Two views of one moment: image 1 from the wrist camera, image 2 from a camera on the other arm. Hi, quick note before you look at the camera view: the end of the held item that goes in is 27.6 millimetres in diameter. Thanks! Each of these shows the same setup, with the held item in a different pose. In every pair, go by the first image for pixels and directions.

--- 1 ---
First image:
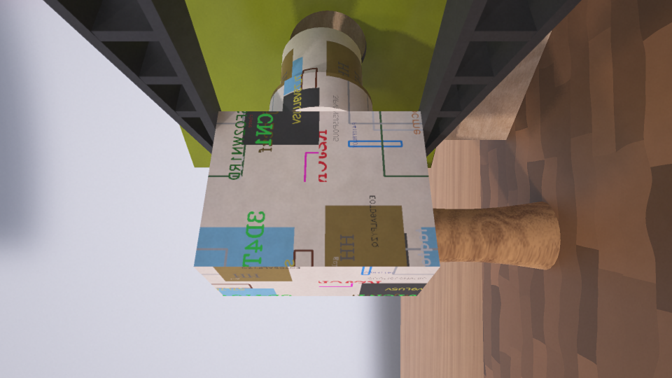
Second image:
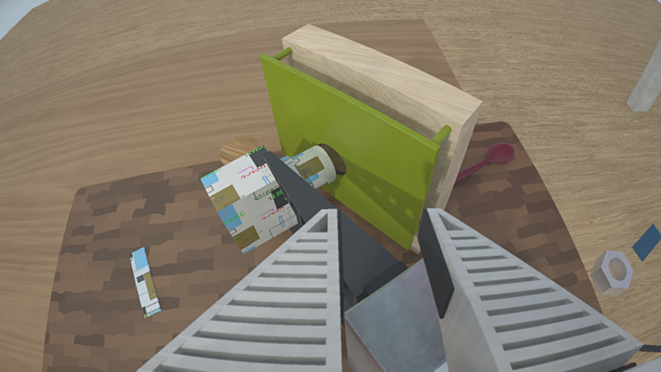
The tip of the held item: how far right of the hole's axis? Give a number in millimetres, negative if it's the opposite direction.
-2.0

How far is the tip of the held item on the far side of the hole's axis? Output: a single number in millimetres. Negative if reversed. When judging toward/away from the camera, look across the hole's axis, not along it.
0.1

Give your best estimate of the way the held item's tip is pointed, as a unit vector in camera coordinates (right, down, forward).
[0.00, -0.89, 0.46]

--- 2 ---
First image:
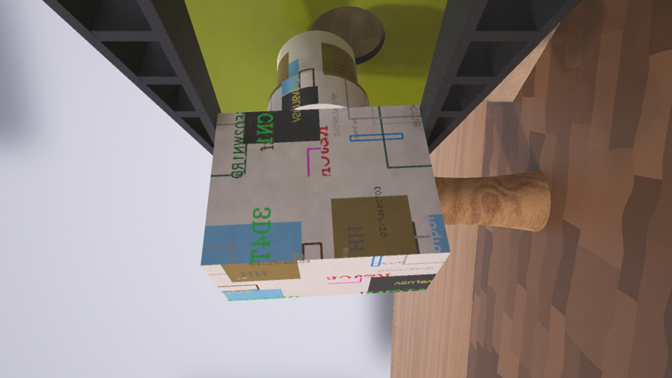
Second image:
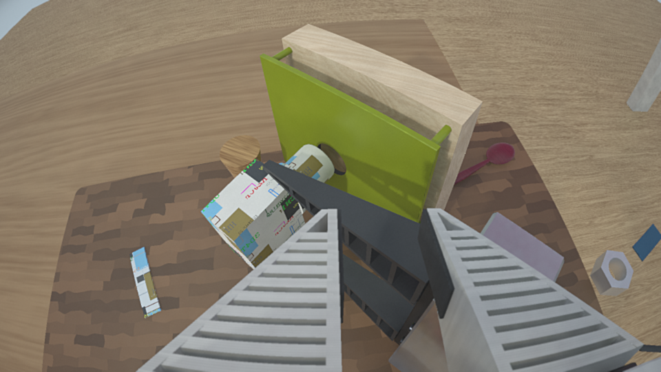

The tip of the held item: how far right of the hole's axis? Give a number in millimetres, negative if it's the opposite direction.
-11.3

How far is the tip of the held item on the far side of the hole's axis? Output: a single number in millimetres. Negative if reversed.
-0.5

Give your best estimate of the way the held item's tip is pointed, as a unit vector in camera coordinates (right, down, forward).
[-0.06, -0.86, 0.51]
